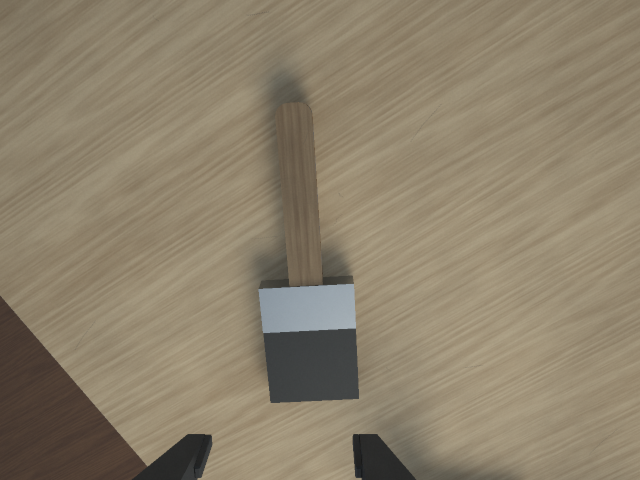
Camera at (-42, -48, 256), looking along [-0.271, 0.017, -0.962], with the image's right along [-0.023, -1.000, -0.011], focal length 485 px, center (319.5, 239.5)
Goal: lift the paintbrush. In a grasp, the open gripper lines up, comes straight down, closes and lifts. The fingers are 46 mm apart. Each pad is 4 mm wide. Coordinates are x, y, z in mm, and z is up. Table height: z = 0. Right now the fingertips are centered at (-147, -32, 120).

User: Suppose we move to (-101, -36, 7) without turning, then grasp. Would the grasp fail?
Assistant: No

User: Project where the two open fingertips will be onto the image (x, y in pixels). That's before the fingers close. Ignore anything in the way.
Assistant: (261, 220) and (348, 219)

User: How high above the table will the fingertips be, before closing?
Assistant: 7 mm

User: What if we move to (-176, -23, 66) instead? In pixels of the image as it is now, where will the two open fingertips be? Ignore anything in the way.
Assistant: (224, 412) and (326, 411)
